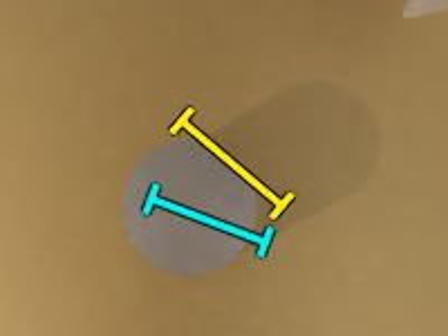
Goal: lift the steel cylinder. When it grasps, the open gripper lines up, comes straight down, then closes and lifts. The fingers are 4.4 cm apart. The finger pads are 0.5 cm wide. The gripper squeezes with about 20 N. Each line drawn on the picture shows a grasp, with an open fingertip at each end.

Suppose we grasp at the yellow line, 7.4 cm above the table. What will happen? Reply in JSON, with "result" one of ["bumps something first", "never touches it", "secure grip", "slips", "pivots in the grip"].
{"result": "never touches it"}
